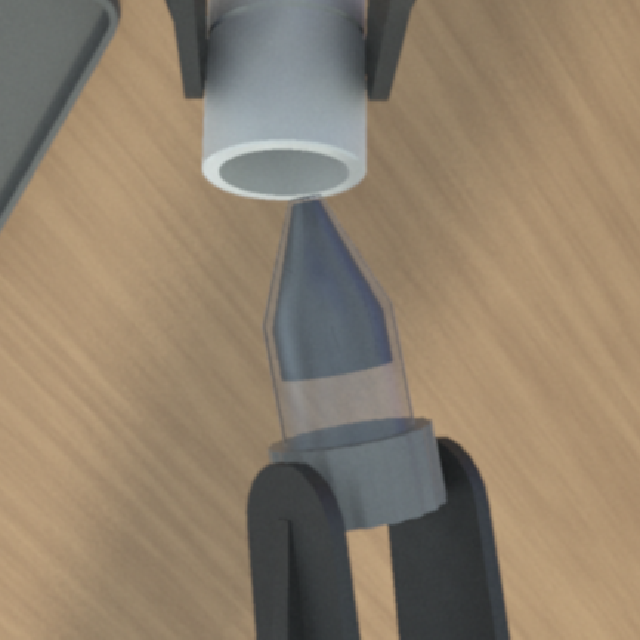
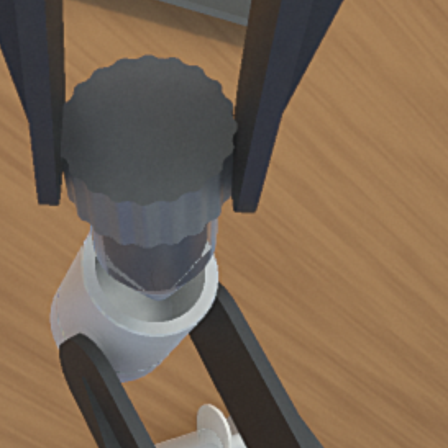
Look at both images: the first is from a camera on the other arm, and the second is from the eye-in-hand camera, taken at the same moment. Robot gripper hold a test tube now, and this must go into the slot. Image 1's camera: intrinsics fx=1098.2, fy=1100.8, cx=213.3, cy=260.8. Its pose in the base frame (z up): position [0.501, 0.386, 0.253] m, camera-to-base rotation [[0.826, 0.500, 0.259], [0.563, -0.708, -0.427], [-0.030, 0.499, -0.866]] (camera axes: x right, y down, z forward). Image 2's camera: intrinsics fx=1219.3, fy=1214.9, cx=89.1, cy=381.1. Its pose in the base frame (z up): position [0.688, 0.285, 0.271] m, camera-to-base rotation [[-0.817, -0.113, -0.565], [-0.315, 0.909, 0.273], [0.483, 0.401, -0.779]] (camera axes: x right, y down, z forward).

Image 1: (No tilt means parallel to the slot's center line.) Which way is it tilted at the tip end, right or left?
left
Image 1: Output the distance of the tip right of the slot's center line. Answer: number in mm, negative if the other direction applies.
3
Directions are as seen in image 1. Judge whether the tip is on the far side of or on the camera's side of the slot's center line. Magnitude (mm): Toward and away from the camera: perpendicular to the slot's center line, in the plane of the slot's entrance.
5 mm to the camera's side
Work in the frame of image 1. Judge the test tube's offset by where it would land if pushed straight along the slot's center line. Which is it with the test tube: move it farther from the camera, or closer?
Move it farther from the camera, 5 mm.
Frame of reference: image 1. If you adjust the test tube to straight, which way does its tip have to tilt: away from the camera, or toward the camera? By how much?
Away from the camera, 15 degrees
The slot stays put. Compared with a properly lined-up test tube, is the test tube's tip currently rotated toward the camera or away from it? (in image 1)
The tip is rotated 15° toward the camera.
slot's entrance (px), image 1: (283, 173)
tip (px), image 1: (304, 197)
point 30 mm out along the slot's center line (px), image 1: (281, 352)
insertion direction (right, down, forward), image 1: [0.03, -0.96, 0.28]
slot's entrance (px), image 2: (150, 268)
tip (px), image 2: (158, 287)
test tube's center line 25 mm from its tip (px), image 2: (153, 217)
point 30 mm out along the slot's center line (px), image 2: (198, 202)
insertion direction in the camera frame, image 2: [-0.22, 0.28, 0.93]
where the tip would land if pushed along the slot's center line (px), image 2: (150, 298)
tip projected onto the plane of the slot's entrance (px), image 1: (305, 162)
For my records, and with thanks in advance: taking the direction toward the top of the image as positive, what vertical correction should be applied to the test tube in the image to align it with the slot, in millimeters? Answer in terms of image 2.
+6 mm
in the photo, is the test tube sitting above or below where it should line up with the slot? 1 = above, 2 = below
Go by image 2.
2
